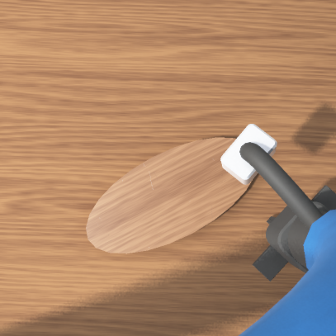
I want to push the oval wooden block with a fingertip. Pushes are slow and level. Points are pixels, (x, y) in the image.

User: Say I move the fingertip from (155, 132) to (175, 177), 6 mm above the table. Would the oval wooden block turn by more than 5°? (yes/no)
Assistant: yes
